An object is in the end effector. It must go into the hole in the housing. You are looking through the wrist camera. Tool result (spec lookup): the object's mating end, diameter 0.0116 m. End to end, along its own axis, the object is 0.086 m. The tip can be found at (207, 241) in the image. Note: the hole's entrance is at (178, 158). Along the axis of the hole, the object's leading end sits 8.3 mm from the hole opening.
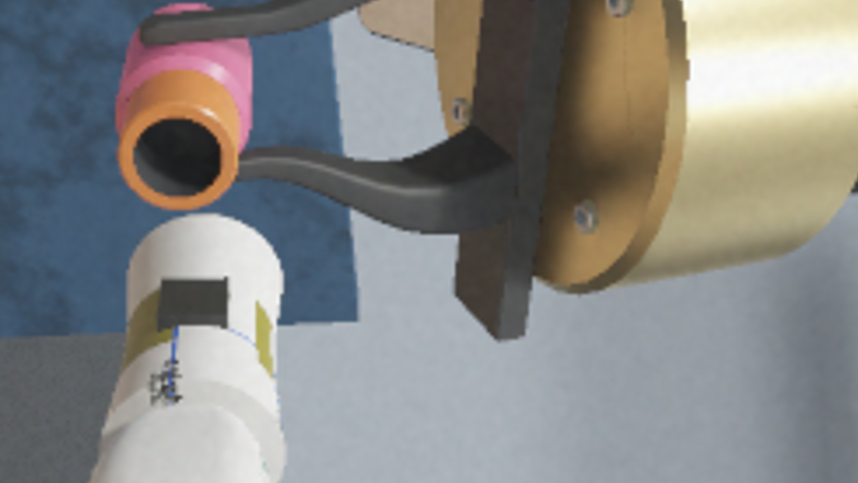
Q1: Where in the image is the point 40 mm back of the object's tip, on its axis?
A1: (194, 429)

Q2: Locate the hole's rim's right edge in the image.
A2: (222, 162)

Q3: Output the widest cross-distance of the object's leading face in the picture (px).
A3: 64 px

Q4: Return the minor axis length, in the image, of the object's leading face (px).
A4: 55 px

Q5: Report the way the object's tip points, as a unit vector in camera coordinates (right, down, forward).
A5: [-0.03, -0.51, 0.86]

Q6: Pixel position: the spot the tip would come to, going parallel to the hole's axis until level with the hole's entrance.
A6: (210, 210)

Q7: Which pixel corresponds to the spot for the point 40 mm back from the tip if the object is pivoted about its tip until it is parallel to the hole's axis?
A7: (194, 429)

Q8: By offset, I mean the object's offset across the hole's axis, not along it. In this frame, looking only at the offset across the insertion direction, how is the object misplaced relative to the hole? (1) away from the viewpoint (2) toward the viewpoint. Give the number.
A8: 1

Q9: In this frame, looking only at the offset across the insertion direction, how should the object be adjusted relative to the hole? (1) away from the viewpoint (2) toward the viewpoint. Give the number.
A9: 2

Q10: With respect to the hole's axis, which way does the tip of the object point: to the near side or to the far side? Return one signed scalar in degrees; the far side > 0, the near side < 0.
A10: 0

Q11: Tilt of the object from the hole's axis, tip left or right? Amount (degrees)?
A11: 0°

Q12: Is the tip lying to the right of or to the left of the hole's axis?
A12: right

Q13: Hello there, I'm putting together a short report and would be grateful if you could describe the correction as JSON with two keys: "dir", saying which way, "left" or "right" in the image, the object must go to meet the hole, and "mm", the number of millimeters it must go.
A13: {"dir": "left", "mm": 4.9}
